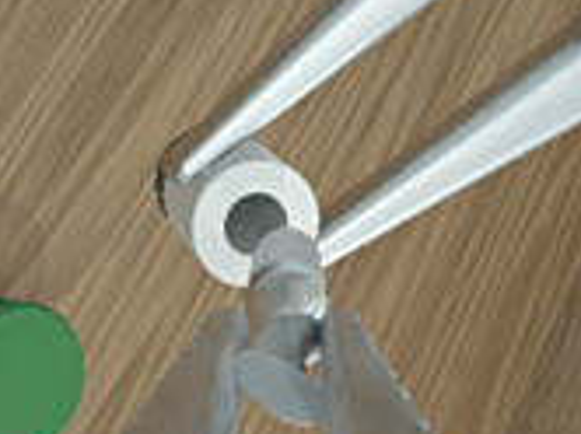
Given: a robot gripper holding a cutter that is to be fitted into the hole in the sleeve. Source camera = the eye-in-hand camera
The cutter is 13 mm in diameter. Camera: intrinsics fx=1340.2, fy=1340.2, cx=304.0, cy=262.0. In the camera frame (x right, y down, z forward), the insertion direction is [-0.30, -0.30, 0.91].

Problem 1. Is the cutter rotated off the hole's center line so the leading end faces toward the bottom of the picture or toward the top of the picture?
down
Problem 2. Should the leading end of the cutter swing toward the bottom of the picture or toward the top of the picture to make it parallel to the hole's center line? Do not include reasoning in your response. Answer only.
up
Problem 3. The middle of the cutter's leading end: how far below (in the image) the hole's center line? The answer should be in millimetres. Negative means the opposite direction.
+3.7
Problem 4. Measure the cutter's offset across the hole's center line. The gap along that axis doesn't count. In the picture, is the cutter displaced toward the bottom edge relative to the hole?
Yes
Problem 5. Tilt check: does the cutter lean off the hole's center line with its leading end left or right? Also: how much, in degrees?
right, 17°
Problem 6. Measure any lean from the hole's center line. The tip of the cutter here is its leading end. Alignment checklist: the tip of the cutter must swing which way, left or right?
left
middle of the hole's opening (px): (256, 224)
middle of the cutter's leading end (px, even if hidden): (287, 260)
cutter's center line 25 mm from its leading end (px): (286, 281)
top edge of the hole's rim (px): (255, 192)
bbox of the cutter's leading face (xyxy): [260, 233, 314, 287]
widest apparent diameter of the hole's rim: 67 px
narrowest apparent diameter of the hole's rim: 62 px
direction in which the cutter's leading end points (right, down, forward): [0.00, -0.14, 0.99]
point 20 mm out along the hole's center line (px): (286, 254)
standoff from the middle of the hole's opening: 12.7 mm
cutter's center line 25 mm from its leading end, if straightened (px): (330, 303)
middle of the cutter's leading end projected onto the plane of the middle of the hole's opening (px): (268, 241)
